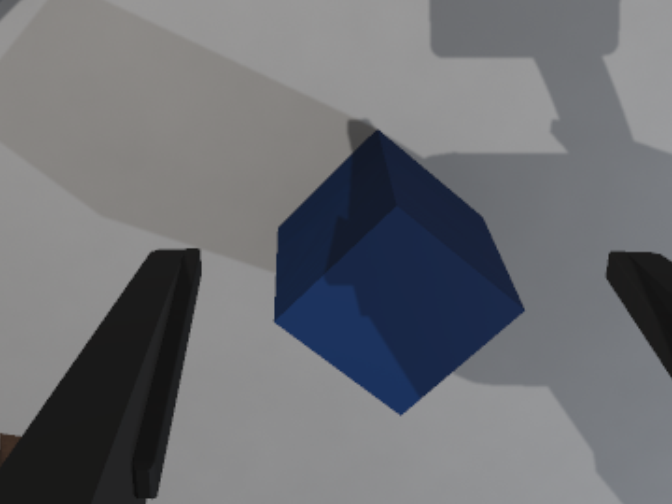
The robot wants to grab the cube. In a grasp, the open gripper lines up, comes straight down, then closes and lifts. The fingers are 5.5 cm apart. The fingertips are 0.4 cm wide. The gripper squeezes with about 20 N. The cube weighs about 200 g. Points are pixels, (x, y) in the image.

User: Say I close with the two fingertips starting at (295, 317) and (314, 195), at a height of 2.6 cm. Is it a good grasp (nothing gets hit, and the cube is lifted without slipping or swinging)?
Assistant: No.
